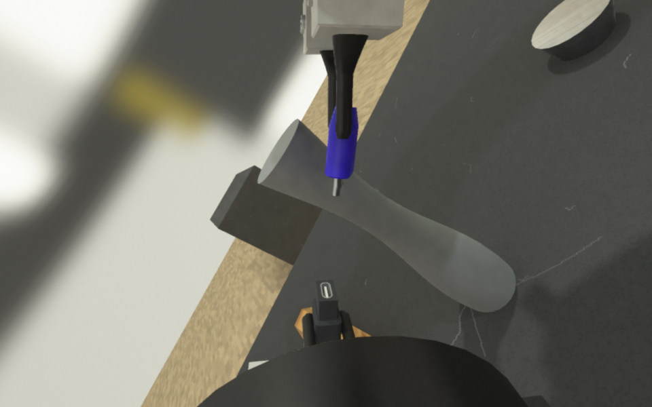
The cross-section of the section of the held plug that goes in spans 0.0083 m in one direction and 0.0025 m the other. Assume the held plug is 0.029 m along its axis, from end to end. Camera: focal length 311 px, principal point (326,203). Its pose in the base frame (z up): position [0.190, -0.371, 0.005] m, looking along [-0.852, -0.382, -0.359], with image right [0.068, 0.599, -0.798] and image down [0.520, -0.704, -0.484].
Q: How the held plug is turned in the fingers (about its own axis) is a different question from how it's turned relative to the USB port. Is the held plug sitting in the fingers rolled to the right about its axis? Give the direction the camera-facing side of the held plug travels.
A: No
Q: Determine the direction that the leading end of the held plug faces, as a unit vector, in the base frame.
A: [0.21, -0.84, -0.50]
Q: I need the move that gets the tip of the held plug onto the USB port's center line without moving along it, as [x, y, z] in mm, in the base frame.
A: [8.4, -1.2, 4.6]
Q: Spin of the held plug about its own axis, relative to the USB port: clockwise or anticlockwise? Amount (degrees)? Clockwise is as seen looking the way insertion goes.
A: Clockwise, 20 degrees
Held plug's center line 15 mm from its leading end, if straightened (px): (338,150)
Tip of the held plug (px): (337,193)
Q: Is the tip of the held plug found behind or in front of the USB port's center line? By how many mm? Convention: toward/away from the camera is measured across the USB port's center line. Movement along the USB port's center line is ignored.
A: Behind, 8.9 mm
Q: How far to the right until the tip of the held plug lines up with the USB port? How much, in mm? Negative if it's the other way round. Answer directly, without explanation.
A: -3.5
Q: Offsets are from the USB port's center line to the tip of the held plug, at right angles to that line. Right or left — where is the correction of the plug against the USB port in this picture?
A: Left
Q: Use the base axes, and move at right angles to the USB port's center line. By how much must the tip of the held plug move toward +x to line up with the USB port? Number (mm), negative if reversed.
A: +8.4
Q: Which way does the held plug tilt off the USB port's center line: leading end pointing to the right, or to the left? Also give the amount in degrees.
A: Left, 4 degrees
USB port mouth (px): (326,289)
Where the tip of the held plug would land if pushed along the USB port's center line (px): (335,276)
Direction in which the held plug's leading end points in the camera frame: [-0.08, 0.94, 0.32]
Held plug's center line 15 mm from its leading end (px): (341,150)
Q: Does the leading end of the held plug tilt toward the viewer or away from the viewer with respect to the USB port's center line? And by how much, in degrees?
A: Toward, 1 degree
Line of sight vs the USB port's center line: 55 degrees
